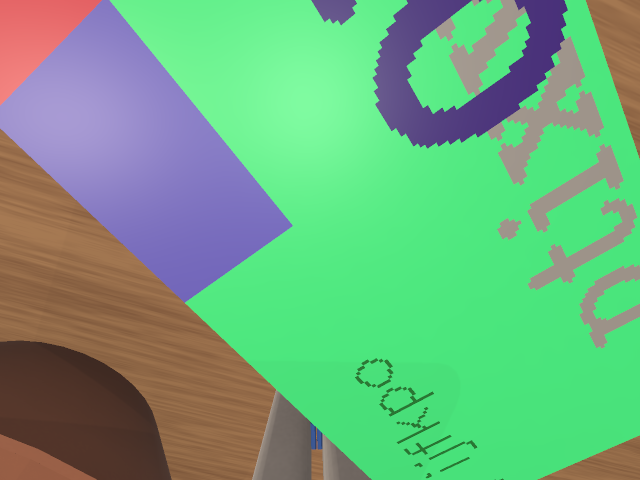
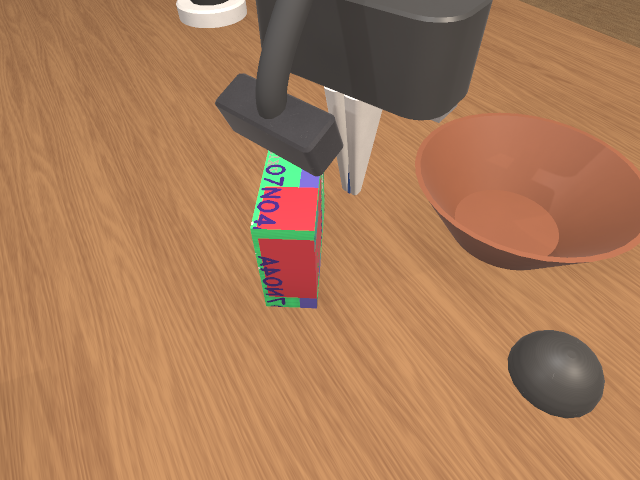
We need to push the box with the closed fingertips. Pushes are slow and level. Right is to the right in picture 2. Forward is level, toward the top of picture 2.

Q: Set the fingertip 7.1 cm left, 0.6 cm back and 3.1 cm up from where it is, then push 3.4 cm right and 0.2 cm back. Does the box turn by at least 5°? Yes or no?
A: Yes
